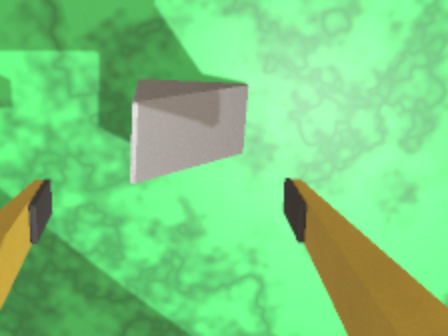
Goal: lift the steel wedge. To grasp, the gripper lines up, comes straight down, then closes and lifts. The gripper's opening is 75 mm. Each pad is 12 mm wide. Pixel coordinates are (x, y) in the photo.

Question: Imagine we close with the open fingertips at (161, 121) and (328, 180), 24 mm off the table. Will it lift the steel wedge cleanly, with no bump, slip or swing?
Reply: No.
